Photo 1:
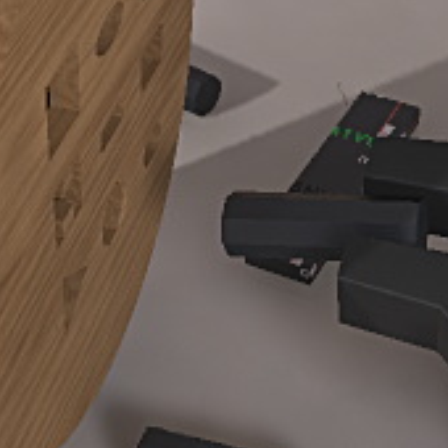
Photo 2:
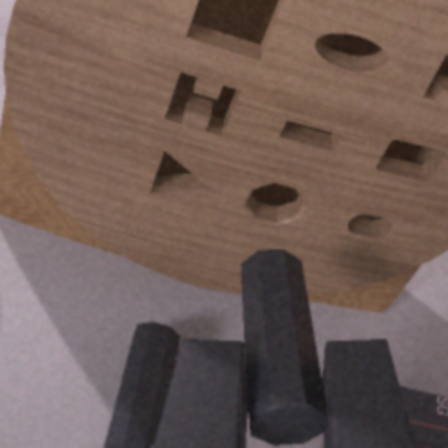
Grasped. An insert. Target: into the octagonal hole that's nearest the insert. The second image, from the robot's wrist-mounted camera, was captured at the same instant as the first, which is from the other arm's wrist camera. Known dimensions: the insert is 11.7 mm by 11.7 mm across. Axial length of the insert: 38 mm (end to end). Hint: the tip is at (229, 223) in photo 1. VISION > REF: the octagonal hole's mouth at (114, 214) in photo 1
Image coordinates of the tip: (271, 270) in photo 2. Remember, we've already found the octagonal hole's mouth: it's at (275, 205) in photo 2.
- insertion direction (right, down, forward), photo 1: [-0.98, -0.15, 0.15]
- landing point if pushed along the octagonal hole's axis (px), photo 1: (109, 201)
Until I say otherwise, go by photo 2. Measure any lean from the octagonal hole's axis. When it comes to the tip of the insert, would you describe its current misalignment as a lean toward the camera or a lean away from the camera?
Away
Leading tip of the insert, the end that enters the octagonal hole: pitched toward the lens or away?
Away
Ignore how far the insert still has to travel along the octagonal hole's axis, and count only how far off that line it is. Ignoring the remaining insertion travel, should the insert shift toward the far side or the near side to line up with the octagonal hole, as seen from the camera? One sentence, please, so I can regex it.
It should shift toward the far side.
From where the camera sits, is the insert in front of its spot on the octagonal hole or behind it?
in front
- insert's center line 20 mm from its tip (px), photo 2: (279, 344)
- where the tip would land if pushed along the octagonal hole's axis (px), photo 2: (272, 186)
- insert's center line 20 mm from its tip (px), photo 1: (330, 226)
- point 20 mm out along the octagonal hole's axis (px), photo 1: (211, 232)
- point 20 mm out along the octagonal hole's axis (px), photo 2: (274, 271)
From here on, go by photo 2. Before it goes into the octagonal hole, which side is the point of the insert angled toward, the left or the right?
It's angled toward the left.
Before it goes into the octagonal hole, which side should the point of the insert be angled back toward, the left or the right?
It should be angled back toward the right.
